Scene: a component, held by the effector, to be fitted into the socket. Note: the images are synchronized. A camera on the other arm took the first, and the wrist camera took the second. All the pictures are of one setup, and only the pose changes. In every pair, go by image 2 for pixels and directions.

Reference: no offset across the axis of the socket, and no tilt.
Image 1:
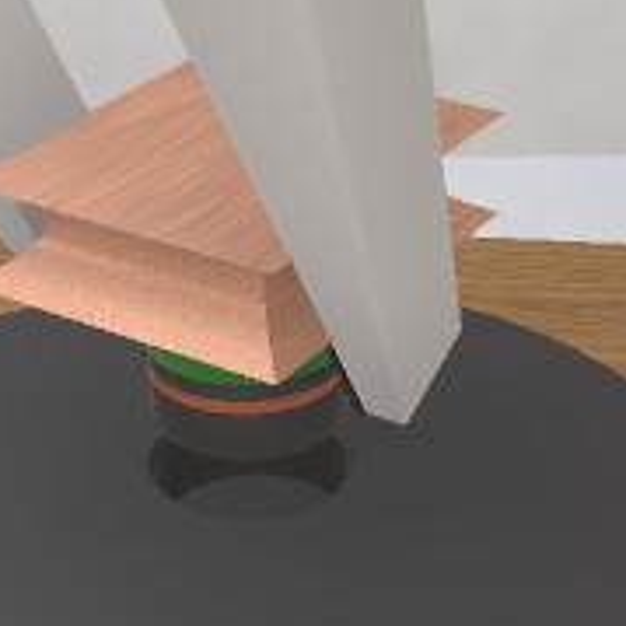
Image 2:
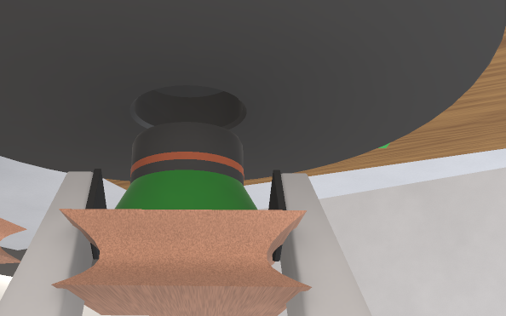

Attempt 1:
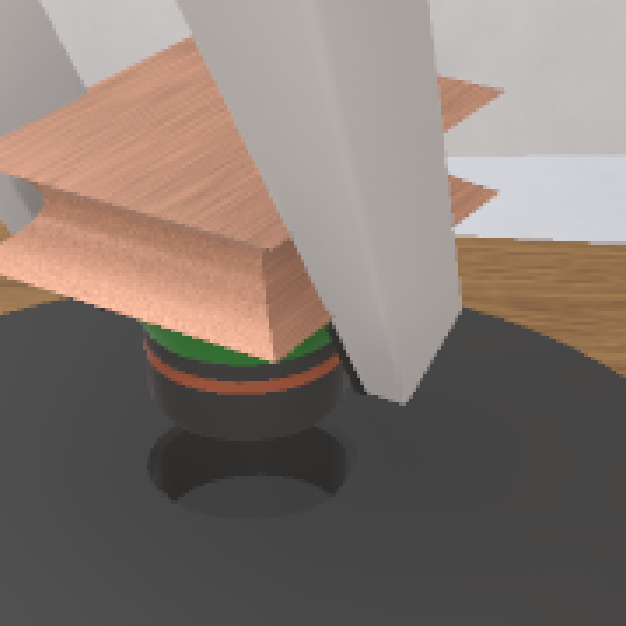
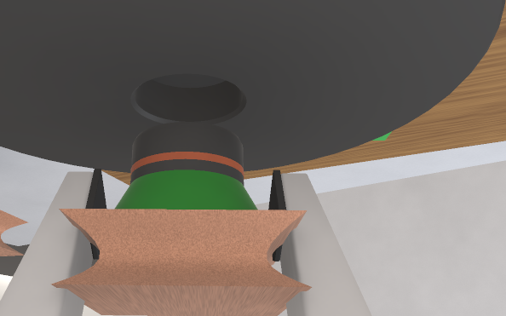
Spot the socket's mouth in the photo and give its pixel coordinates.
(188, 102)

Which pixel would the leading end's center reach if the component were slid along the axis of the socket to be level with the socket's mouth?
(188, 102)
